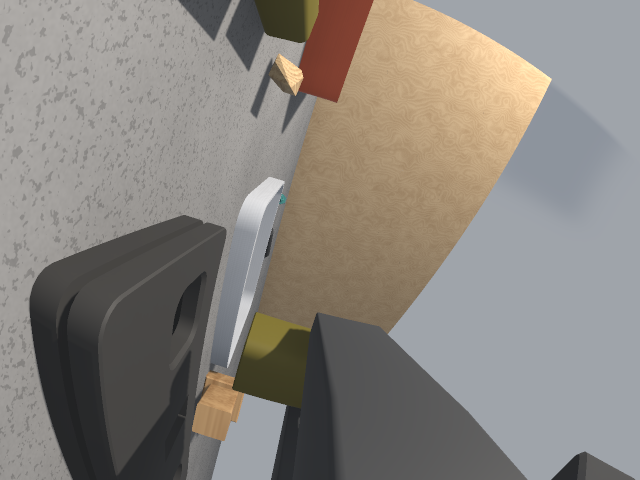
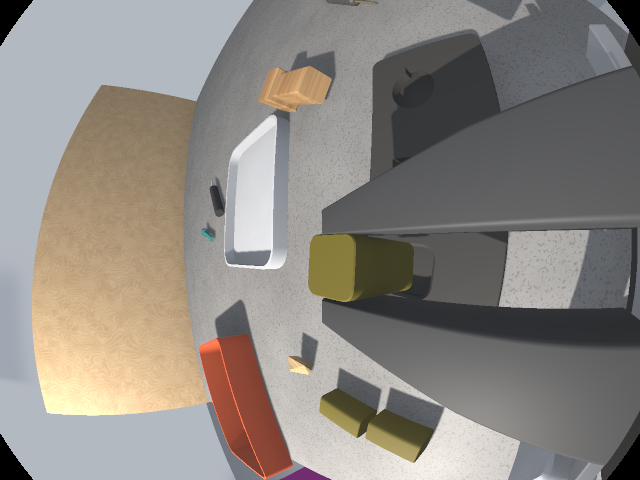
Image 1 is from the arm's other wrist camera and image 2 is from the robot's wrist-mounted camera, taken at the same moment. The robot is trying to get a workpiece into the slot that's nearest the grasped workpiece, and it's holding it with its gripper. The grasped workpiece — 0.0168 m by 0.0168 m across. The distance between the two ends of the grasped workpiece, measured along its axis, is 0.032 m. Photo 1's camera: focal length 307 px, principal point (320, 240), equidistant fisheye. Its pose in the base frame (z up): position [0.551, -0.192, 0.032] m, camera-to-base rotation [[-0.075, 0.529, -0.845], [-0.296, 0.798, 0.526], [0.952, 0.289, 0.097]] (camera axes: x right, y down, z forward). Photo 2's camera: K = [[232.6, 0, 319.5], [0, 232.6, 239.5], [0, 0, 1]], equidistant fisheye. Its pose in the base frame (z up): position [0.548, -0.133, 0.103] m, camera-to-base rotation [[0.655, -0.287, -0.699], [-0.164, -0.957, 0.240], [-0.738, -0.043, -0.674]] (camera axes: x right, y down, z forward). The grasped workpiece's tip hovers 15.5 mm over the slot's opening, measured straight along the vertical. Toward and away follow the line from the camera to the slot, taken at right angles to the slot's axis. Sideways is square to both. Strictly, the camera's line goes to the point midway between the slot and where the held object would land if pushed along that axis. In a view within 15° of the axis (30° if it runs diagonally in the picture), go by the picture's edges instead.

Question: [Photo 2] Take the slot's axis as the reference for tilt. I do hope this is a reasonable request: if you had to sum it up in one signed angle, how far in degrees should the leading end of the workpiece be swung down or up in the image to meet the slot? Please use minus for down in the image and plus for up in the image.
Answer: +2°
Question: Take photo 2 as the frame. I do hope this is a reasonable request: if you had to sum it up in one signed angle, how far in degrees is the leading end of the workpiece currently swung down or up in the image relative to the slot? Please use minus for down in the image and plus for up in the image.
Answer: -2°
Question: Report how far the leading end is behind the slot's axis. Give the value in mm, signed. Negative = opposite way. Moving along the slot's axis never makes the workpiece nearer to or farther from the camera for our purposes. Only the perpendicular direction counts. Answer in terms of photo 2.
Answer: -1.6
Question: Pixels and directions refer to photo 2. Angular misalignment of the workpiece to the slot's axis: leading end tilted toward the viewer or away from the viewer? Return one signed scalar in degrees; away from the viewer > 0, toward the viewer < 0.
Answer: 0
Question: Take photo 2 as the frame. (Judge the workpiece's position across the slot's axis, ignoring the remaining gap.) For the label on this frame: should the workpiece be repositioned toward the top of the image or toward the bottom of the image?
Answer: Bottom
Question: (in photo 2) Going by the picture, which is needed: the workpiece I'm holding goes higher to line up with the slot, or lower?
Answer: lower
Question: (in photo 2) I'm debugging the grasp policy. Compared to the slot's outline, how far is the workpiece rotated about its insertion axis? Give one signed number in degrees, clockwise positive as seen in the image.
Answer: -6°
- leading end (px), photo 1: (243, 350)
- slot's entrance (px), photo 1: (188, 319)
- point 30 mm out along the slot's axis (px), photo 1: (302, 354)
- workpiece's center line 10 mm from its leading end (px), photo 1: (281, 361)
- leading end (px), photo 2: (392, 265)
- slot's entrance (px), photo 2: (408, 270)
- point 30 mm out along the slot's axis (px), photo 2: (366, 276)
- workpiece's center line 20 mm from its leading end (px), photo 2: (358, 266)
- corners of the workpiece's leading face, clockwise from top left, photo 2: (374, 242), (414, 242), (412, 291), (372, 286)
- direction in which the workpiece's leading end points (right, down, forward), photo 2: [0.74, 0.08, 0.67]
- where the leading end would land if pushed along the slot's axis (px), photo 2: (410, 263)
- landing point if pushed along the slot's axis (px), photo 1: (185, 331)
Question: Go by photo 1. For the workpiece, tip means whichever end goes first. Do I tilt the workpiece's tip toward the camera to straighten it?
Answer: No.
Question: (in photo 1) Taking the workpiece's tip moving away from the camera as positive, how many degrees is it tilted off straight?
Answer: -2°
